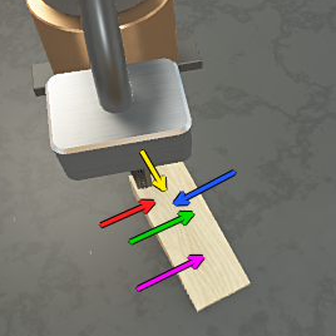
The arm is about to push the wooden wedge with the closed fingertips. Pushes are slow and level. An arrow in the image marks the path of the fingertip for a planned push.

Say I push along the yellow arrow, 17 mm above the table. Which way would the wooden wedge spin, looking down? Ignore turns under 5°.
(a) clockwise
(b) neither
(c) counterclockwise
b
